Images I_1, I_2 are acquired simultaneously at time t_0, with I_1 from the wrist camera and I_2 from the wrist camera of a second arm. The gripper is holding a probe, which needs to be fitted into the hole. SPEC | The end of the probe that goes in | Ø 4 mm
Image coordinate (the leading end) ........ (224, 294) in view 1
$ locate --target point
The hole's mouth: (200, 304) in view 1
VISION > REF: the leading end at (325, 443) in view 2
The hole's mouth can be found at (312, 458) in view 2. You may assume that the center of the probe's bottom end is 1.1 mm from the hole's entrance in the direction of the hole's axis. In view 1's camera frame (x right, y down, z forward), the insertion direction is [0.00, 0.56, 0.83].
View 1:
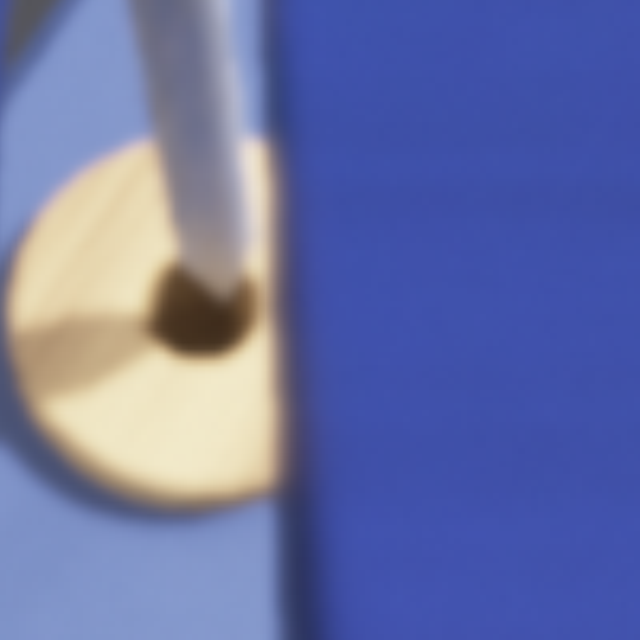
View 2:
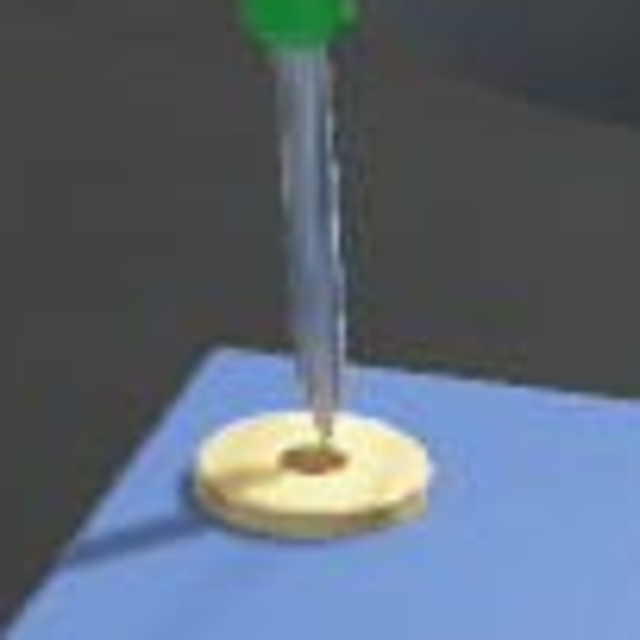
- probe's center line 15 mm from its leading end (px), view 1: (199, 139)
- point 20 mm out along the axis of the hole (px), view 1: (202, 106)
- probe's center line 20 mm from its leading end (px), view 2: (310, 202)
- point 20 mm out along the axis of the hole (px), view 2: (318, 218)
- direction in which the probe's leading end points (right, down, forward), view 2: [0.06, 0.88, 0.46]
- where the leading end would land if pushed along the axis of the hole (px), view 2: (325, 456)
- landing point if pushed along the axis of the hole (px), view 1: (224, 304)
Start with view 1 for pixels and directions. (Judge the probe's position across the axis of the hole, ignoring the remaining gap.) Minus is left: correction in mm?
-1.1 mm
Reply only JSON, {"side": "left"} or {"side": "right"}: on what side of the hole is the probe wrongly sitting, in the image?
{"side": "right"}
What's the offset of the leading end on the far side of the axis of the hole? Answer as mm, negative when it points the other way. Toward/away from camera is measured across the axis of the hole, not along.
0.0
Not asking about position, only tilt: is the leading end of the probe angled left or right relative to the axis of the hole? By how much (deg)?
5 degrees right
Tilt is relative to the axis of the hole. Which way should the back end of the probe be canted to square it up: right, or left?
It should be canted right.
